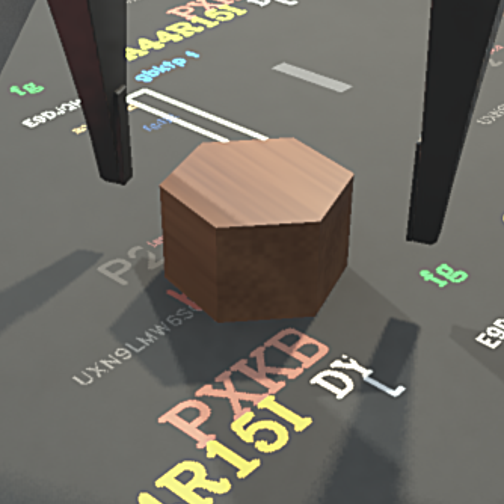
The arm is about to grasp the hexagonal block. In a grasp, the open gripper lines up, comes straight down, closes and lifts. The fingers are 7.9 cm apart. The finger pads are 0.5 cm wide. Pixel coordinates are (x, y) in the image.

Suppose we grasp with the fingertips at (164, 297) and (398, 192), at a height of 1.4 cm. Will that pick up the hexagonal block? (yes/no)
yes
